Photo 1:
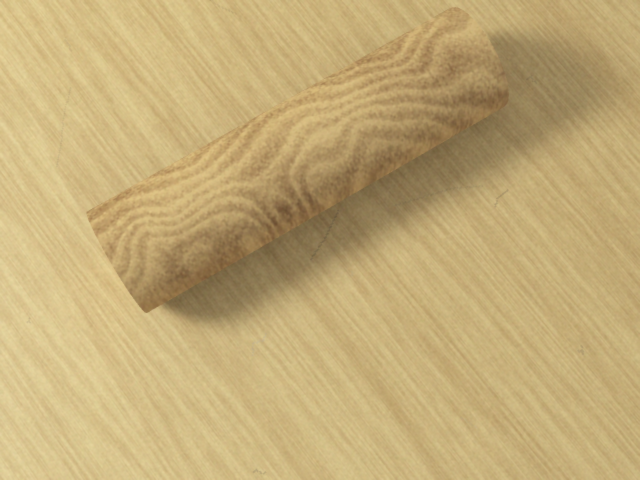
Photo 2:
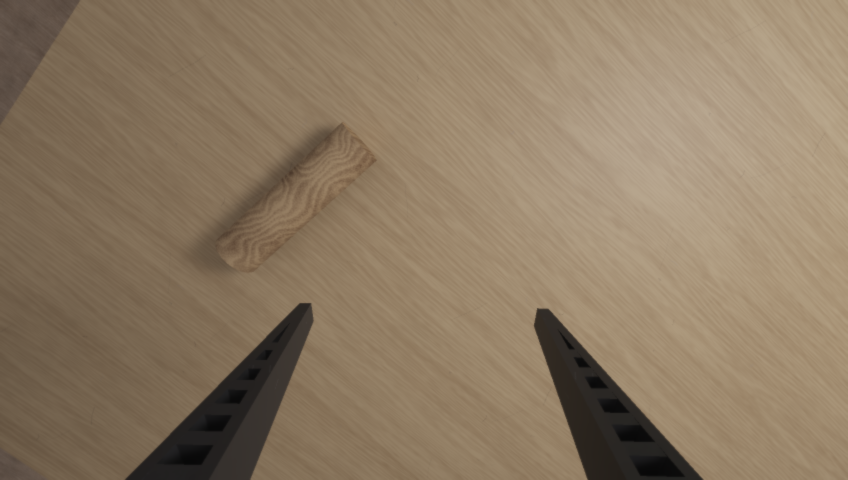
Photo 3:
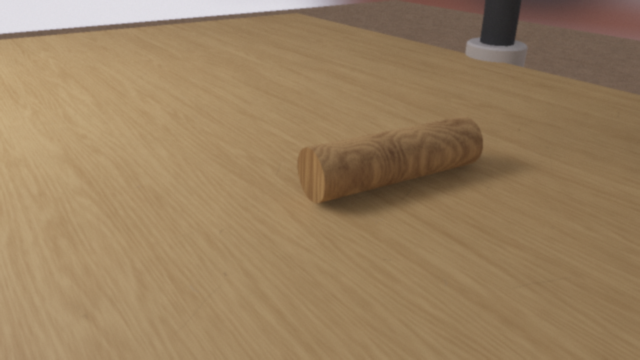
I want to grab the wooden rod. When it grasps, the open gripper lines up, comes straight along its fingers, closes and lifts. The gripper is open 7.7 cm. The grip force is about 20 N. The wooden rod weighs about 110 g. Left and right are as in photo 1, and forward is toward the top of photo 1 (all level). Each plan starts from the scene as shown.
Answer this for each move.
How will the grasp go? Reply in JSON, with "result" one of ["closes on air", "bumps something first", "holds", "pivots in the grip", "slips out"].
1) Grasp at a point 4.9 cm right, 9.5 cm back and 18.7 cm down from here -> {"result": "slips out"}
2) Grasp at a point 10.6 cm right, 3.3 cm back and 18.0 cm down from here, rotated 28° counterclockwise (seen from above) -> {"result": "bumps something first"}
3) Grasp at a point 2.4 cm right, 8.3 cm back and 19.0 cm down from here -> {"result": "bumps something first"}
